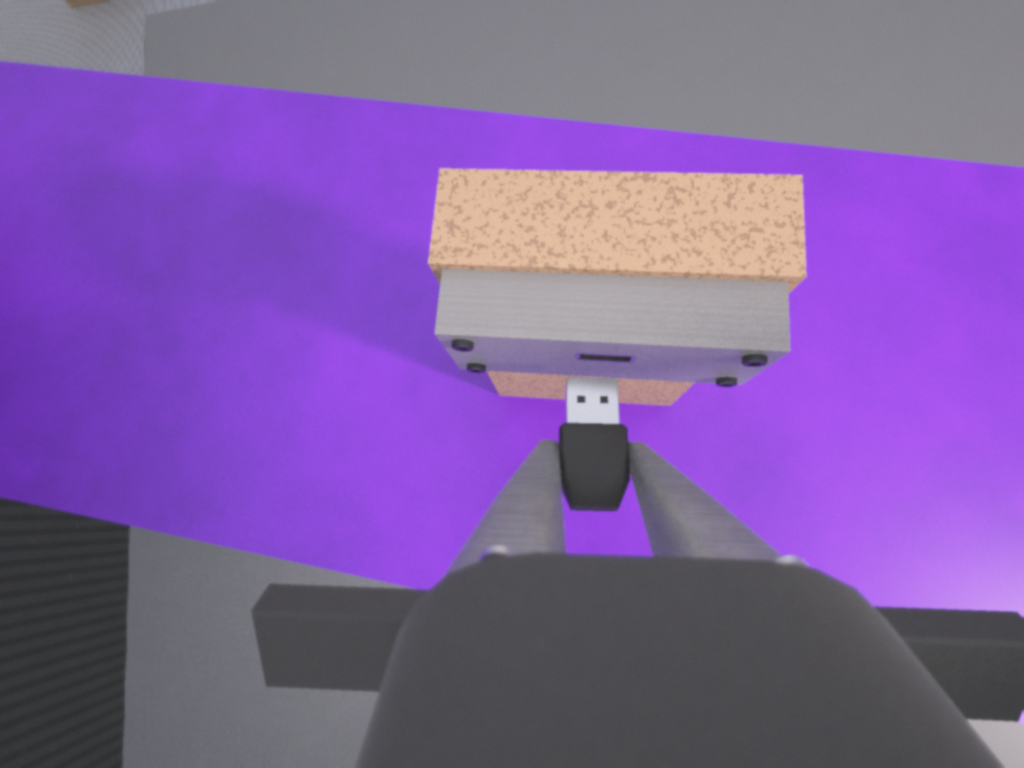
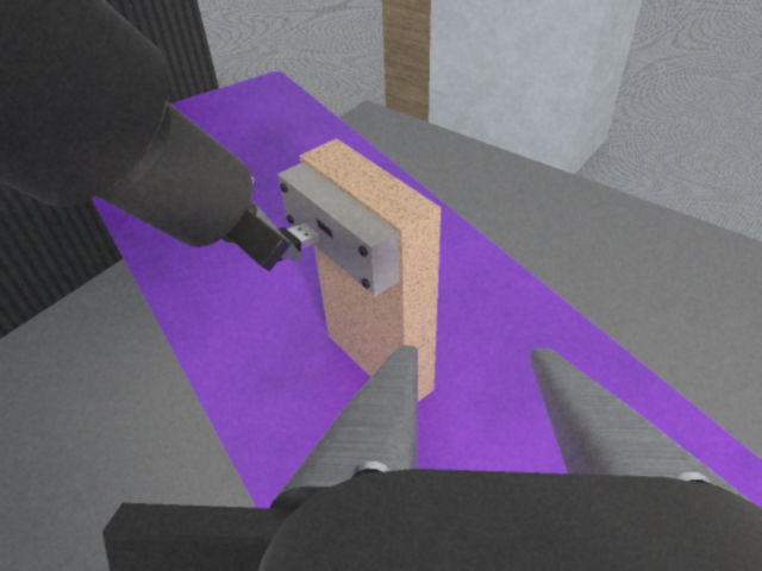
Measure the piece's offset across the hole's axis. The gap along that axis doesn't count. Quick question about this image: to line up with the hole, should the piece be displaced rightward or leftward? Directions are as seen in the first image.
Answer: It should be displaced rightward.
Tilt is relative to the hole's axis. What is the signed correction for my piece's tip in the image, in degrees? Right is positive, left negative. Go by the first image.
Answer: 4°
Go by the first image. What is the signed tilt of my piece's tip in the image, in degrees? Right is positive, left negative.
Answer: -4°
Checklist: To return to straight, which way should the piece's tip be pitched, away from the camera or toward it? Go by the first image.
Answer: The tip should be pitched 11° toward the camera.
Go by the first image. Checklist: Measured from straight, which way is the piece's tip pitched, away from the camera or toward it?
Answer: The tip is pitched 11° away from the camera.
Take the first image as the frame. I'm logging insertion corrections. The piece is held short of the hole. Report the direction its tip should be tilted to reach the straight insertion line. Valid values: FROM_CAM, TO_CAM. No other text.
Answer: TO_CAM
